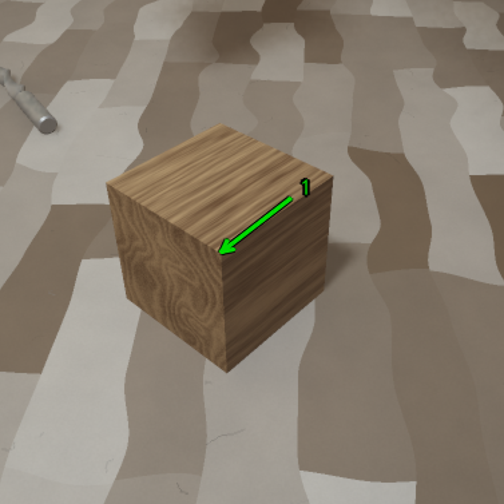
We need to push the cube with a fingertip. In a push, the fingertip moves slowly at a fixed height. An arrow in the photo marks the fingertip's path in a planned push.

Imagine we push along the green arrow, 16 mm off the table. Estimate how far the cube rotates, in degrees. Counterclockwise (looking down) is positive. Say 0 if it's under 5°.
22
